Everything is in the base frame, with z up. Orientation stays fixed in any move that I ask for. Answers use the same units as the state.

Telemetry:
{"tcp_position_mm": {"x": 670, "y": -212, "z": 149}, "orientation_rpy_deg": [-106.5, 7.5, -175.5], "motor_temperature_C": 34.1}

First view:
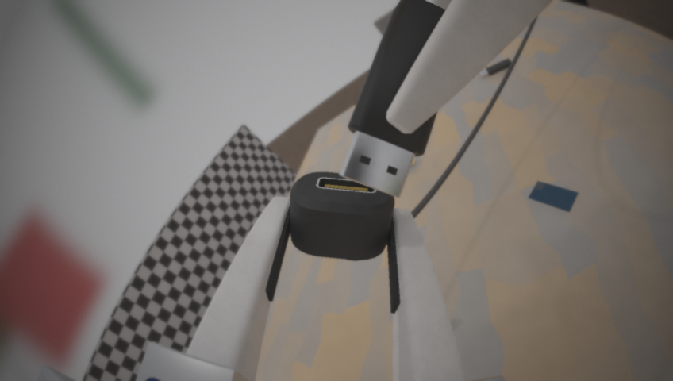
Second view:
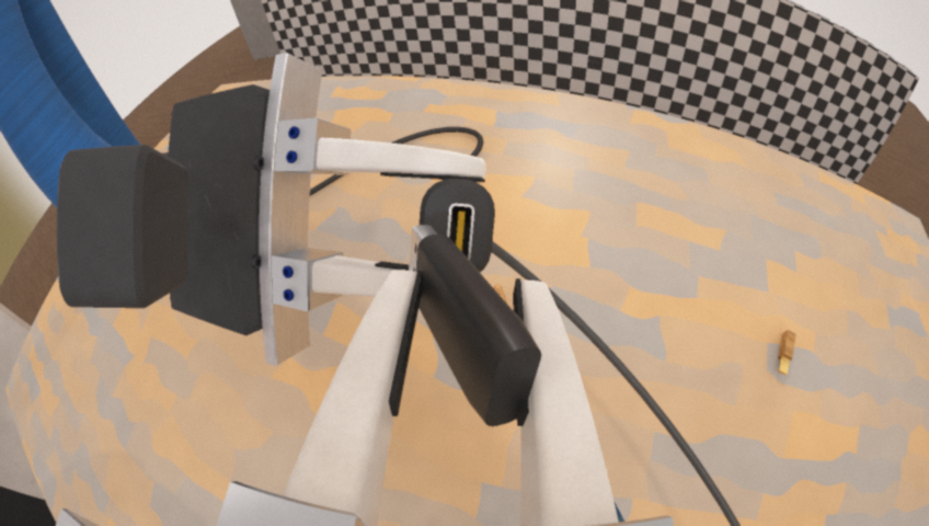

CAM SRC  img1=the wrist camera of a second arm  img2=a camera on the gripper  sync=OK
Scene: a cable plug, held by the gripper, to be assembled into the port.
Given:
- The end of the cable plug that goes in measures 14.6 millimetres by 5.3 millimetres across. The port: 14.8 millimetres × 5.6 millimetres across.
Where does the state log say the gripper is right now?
{"x": 670, "y": -212, "z": 149}
